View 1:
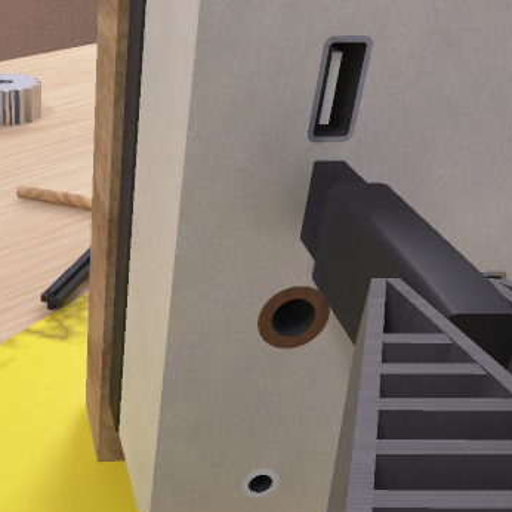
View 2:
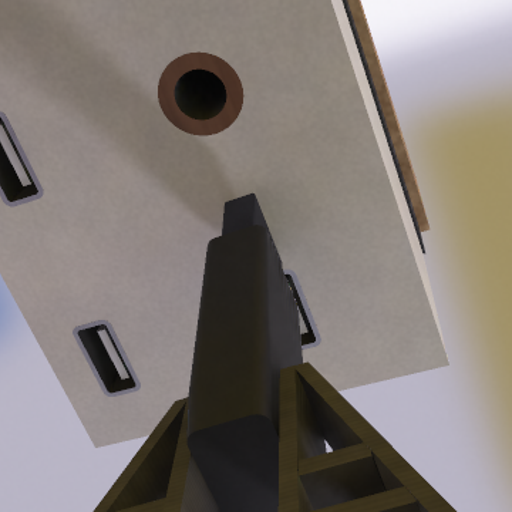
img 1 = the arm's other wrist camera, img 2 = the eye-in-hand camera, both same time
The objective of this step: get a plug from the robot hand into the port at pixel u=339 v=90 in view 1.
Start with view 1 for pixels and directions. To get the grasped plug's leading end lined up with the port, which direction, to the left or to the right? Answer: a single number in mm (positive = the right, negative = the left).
0
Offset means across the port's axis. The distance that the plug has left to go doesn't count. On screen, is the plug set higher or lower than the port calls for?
lower
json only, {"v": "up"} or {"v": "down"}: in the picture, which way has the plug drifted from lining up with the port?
{"v": "down"}
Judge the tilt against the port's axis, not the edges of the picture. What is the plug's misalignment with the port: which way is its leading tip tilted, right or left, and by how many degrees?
Right, 4.7 degrees
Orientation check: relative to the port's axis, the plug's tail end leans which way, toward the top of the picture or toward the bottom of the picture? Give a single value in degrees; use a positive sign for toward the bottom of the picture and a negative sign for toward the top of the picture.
-1.7
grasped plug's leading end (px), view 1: (321, 201)
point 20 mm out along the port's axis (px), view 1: (407, 137)
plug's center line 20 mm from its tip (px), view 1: (369, 259)
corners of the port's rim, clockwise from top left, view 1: (330, 42), (367, 41), (347, 136), (312, 137)
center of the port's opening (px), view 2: (287, 312)
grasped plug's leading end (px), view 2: (253, 233)
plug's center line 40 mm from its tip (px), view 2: (252, 433)
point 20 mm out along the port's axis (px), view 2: (280, 400)
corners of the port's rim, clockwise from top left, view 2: (257, 281), (290, 272), (317, 341), (285, 349)
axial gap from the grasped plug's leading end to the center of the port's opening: 2 mm
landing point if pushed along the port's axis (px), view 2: (255, 226)
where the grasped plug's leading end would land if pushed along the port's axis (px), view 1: (316, 195)
